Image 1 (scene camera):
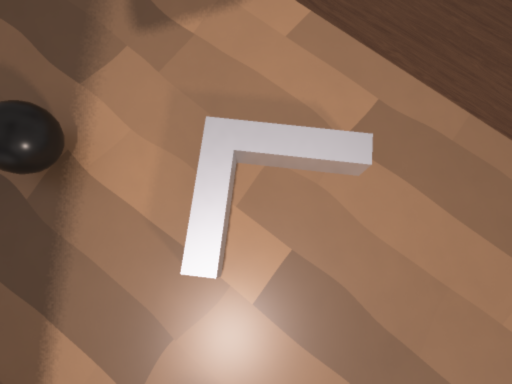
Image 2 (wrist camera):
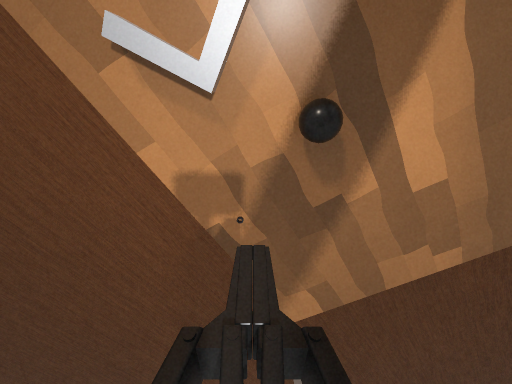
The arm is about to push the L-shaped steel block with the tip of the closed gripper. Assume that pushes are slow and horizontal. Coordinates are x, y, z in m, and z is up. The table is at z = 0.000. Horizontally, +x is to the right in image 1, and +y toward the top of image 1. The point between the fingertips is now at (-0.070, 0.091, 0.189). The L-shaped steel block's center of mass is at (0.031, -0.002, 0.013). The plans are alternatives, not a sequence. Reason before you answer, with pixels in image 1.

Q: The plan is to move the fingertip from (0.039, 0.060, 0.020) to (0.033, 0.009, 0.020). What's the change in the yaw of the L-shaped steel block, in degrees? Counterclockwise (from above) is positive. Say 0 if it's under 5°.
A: Center of mass: (255, 174)
Path: (266, 86) to (258, 156)
Looking along the push, its line passes 0.001 m left of the center of mass.
That leaves almost no lever to turn it.
Answer: 0

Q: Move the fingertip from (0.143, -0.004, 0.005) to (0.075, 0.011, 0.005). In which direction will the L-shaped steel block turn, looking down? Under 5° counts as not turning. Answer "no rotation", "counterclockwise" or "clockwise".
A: Center of mass: (255, 174)
Path: (413, 179) to (316, 159)
Looking along the push, its line passes 0.023 m right of the center of mass.
Pushing on the right turns it counterclockwise.
Answer: counterclockwise

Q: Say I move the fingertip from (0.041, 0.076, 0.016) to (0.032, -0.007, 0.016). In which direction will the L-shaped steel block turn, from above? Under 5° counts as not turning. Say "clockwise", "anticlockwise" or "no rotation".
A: Center of mass: (255, 174)
Path: (268, 70) to (255, 180)
Looking along the push, its line passes 0.001 m left of the center of mass.
That leaves almost no lever to turn it.
Answer: no rotation
